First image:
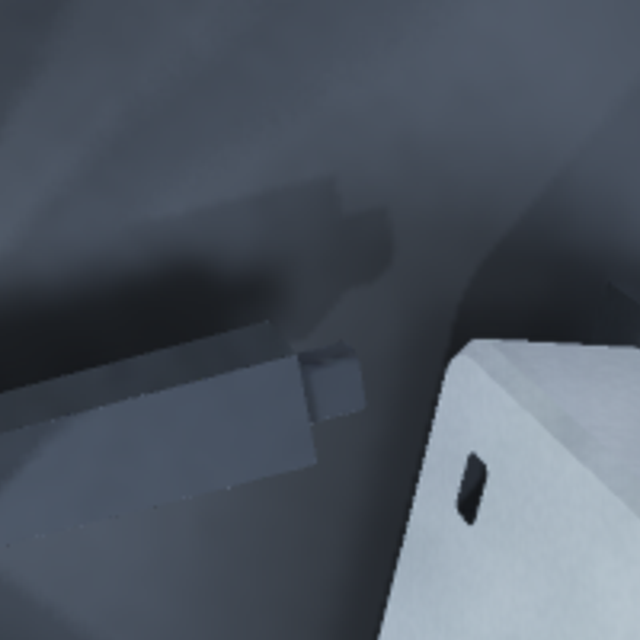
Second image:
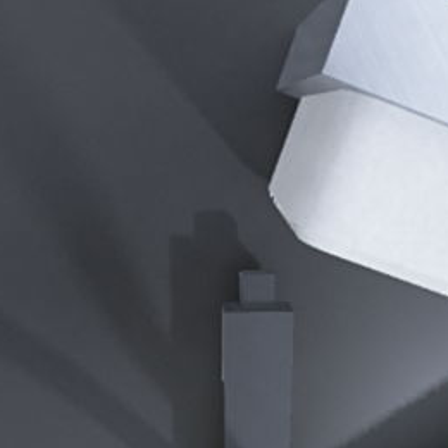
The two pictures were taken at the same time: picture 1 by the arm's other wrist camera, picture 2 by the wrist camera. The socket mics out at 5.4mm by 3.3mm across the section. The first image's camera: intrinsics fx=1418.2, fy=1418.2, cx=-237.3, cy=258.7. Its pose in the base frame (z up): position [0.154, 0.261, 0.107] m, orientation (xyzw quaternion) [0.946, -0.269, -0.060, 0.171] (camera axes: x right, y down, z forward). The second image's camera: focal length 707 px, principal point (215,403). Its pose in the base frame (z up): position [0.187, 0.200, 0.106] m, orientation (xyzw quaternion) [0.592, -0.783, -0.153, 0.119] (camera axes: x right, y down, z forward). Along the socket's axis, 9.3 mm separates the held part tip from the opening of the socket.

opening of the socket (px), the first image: (471,489)
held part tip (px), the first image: (355,374)
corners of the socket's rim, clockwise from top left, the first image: (470,447), (489,468), (472,531), (454,508)
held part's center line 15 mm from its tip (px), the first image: (160,426)
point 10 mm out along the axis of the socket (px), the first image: (339,481)
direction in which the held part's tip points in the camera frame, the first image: [0.96, -0.27, -0.09]
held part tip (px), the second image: (257,272)
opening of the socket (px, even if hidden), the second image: (339,229)
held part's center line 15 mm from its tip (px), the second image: (256,376)
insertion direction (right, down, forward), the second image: [0.33, -0.87, -0.36]
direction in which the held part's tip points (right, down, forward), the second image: [-0.01, -0.94, -0.35]
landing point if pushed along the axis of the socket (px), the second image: (282,206)
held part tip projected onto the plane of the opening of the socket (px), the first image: (477,382)

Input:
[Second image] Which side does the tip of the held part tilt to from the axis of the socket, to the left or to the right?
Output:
left

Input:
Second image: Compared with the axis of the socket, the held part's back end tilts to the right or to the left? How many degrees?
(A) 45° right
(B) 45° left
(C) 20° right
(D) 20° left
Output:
C

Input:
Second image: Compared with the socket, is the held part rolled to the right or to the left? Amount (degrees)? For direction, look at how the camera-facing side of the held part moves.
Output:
0°

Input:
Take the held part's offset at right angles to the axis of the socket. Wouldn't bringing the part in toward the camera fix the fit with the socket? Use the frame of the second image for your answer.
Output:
Yes

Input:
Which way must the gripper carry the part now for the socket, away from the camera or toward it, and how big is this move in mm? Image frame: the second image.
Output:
Toward the camera, 2 mm.
